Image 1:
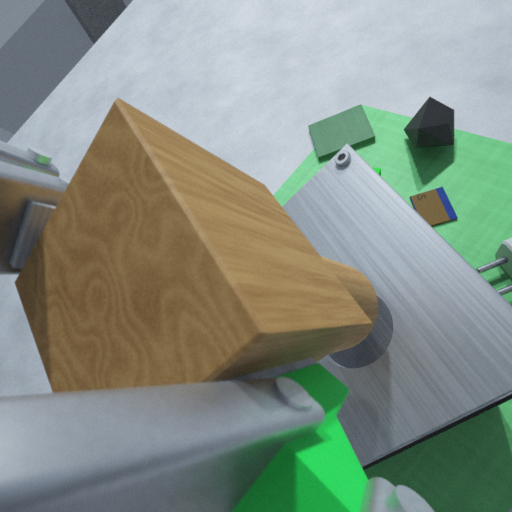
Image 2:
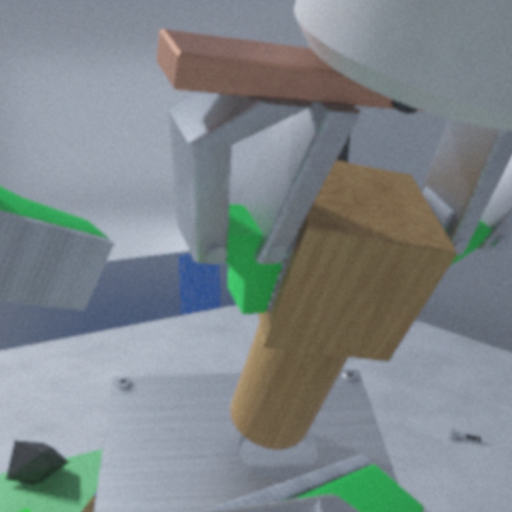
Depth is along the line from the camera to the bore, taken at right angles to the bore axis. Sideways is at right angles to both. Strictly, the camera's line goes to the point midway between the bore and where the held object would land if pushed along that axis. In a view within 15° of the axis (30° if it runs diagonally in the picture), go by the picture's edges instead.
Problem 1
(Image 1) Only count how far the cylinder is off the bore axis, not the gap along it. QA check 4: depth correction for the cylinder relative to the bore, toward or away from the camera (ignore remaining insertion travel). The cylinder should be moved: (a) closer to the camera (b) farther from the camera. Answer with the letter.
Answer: a
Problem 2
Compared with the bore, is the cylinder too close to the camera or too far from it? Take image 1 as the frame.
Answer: Too far
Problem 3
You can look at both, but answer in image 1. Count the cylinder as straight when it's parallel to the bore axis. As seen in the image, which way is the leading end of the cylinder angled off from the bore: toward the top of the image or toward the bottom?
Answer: top
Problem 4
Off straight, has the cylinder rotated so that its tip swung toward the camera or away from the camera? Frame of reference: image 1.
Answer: Away from the camera
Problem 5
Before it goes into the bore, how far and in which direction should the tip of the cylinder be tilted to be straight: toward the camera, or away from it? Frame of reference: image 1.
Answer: 8° toward the camera
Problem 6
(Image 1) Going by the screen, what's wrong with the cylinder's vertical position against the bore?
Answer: It's high
